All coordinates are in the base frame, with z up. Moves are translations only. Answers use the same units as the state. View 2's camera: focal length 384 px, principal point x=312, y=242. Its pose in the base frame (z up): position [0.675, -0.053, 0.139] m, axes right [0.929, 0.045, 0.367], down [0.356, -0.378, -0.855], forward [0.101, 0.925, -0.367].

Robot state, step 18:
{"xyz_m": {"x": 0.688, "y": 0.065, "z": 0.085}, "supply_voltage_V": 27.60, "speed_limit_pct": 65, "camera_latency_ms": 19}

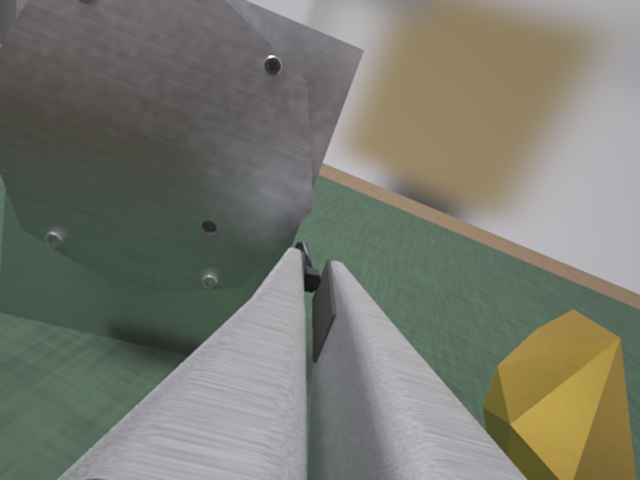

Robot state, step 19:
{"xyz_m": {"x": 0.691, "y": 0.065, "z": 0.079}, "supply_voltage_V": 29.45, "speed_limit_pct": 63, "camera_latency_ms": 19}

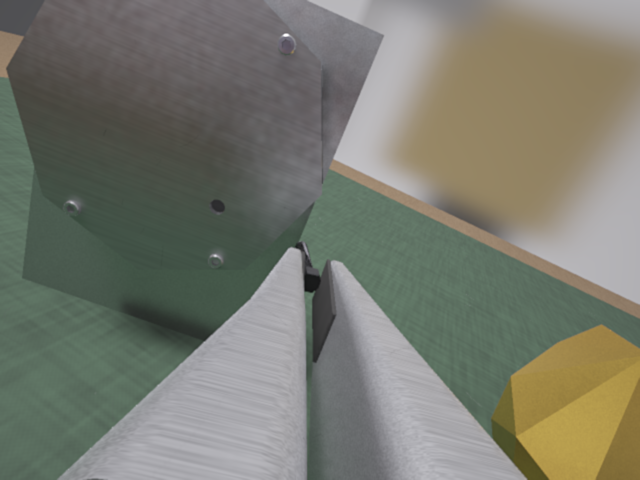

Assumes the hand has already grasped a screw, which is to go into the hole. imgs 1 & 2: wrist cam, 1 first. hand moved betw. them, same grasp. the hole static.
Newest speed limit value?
63%

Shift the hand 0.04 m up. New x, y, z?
{"x": 0.691, "y": 0.065, "z": 0.119}
